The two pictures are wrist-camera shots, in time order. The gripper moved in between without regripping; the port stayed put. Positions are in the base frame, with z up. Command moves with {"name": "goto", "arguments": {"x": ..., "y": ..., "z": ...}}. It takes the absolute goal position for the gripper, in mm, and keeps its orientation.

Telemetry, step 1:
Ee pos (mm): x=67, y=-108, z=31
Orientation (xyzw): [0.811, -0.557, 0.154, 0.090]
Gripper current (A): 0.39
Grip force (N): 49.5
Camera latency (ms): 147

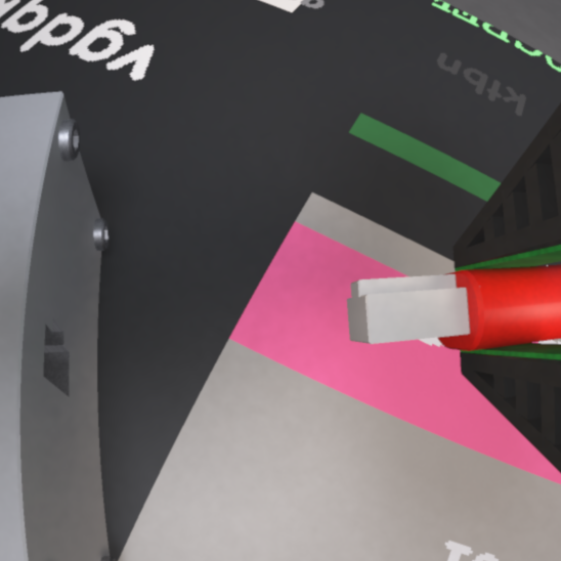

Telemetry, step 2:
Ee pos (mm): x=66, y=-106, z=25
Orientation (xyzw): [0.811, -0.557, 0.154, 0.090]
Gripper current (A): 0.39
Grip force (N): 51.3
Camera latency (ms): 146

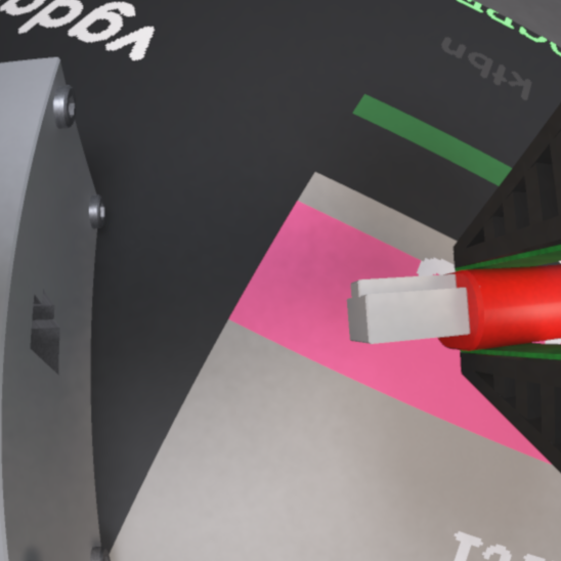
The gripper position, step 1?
x=67, y=-108, z=31

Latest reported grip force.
51.3 N

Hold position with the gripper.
{"name": "goto", "arguments": {"x": 66, "y": -106, "z": 25}}
